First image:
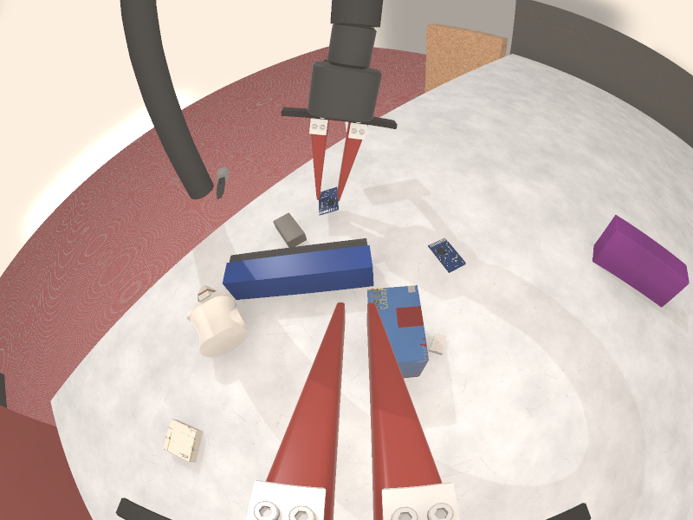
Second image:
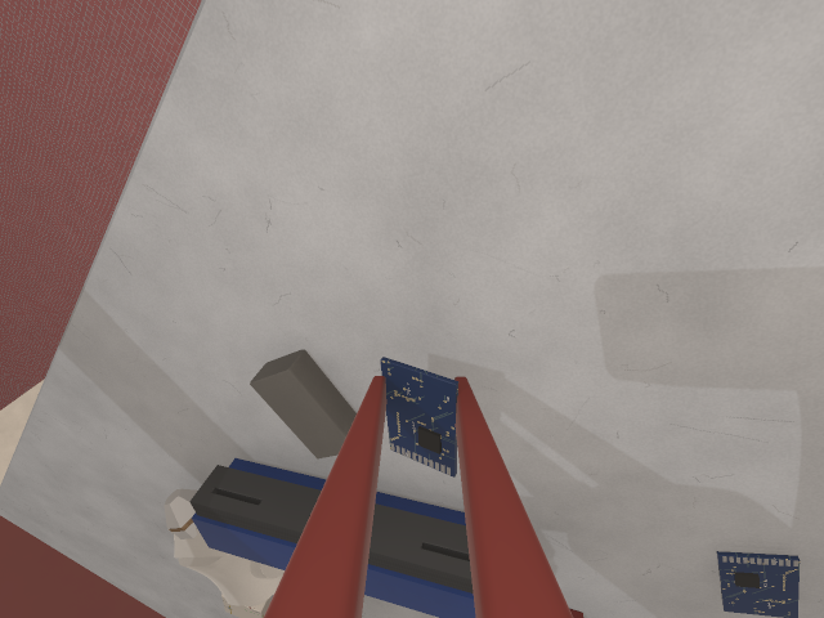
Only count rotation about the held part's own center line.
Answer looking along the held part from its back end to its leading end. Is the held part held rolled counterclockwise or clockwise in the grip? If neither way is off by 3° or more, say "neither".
clockwise
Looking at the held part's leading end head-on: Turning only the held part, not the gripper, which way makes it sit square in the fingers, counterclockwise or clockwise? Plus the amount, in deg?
clockwise, 27.5°
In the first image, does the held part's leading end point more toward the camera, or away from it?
toward
